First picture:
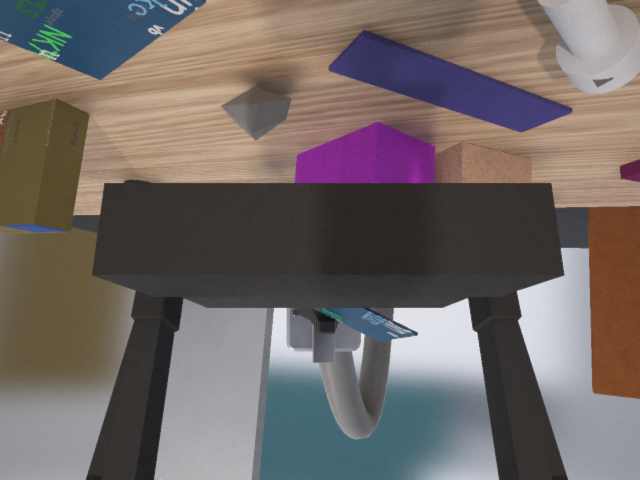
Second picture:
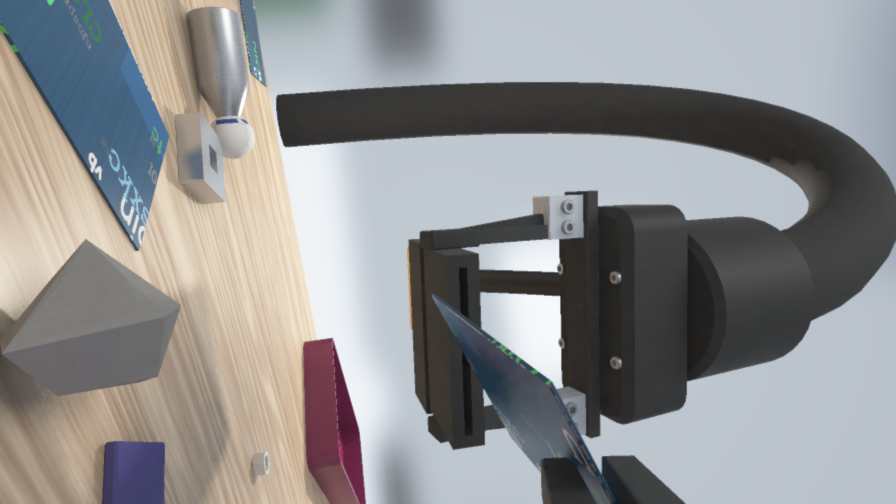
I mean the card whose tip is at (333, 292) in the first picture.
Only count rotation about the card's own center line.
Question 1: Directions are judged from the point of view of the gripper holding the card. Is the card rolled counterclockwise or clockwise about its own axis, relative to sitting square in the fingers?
Counterclockwise
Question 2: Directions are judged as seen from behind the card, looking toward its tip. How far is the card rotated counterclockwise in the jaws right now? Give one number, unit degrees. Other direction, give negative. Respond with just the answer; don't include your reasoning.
26.6
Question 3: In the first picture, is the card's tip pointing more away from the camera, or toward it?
Toward
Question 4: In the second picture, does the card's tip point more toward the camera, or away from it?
Away
